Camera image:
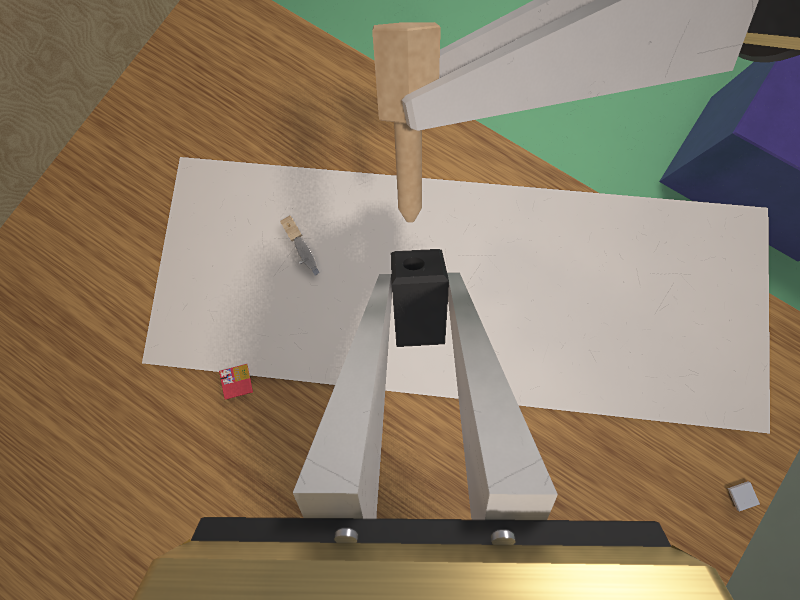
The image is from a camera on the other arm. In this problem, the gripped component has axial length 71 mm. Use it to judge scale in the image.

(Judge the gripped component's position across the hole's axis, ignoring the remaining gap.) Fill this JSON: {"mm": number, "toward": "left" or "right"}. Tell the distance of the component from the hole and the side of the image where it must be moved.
{"mm": 1.1, "toward": "right"}
